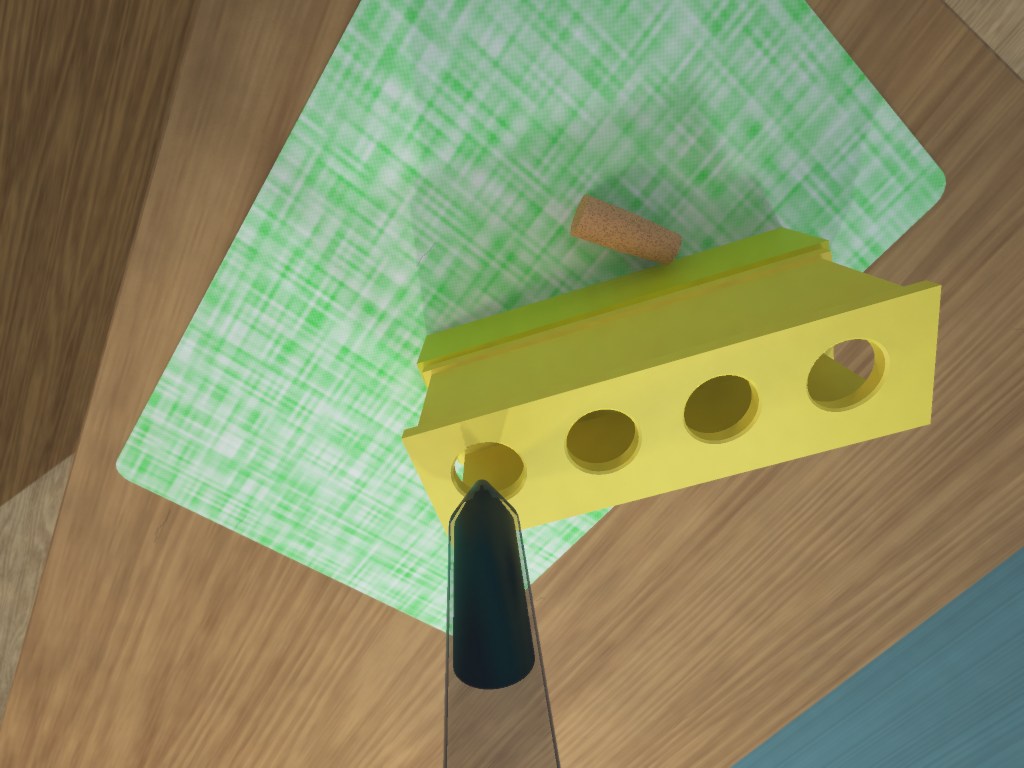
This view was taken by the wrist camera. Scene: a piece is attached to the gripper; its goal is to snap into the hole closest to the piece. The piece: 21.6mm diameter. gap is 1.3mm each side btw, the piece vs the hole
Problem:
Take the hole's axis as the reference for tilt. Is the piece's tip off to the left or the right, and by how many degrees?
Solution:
The left, 4°
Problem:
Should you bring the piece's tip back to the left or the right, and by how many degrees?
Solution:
The right, 4°
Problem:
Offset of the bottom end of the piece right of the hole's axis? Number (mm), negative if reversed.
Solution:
-2
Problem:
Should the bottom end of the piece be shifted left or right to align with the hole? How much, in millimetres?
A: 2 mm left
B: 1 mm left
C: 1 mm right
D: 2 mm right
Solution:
D
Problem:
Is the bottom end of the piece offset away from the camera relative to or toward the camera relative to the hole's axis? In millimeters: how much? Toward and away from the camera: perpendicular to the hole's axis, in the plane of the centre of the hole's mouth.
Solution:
Away, 4 mm
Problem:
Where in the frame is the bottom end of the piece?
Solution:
(481, 485)
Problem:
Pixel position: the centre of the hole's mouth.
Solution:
(489, 473)
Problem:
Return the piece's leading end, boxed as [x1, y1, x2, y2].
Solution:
[473, 479, 489, 492]
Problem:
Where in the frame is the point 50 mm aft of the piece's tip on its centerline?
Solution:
(490, 609)
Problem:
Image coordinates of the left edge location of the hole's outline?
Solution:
(453, 473)
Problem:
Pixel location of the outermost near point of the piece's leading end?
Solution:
(481, 479)
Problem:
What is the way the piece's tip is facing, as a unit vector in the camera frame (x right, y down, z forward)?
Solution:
[-0.10, -0.43, 0.90]
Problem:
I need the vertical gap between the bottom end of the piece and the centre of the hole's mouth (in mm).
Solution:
1 mm
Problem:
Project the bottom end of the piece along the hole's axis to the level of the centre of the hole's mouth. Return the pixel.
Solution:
(481, 483)
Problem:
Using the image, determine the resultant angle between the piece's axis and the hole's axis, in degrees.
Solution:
4°
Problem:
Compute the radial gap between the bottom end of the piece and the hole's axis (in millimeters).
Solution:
5 mm
